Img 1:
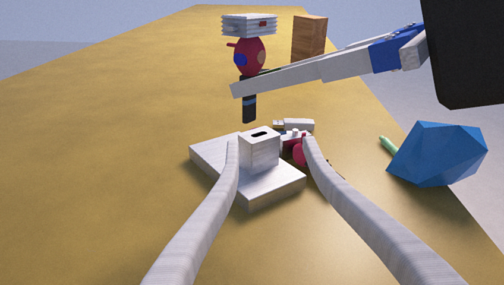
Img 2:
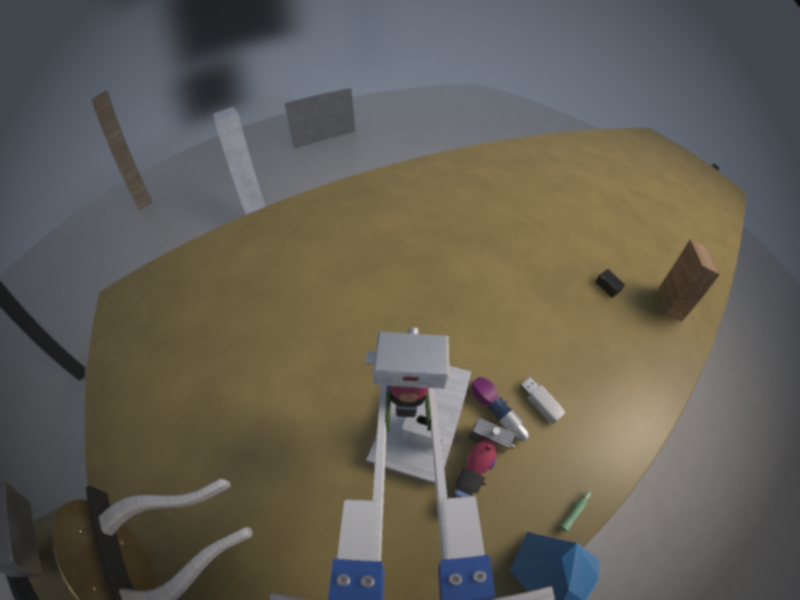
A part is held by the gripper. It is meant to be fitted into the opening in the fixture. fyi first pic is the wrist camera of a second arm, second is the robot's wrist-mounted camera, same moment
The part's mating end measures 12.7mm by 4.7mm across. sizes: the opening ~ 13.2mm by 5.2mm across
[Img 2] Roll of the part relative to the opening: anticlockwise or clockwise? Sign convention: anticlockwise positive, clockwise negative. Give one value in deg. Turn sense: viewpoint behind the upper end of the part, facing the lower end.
+15
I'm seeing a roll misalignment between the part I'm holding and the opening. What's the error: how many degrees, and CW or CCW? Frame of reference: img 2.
15° CCW
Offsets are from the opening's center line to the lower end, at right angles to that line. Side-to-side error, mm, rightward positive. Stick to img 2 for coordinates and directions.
-14 mm
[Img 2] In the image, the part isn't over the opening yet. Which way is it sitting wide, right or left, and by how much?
Left, 14 mm
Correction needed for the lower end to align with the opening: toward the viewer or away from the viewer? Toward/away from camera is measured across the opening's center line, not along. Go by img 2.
Away
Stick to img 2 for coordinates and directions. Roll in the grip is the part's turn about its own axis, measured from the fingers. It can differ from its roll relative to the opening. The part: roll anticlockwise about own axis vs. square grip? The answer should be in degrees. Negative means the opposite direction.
-5
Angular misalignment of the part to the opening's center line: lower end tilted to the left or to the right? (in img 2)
Left
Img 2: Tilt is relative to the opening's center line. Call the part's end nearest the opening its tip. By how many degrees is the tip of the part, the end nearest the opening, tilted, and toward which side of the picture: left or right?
2° to the left
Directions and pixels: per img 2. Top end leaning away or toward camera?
away
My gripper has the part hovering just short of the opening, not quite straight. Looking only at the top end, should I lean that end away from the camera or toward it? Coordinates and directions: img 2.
Toward the camera.
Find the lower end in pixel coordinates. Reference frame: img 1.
(249, 121)
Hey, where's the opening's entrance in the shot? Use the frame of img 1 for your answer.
(259, 134)
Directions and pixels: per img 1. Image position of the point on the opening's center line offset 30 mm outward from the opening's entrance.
(260, 97)
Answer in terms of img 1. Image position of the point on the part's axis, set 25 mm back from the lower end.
(249, 87)
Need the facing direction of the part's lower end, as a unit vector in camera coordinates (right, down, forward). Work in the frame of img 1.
[-0.01, 0.90, 0.43]
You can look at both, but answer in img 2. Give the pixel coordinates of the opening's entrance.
(426, 421)
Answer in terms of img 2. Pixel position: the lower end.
(405, 414)
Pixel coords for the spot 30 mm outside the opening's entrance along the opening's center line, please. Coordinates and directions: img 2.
(429, 405)
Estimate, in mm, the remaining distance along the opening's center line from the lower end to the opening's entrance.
16 mm
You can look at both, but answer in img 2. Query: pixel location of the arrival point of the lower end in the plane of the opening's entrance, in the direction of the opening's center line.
(405, 422)
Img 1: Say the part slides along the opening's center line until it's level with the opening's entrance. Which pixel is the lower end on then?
(248, 140)
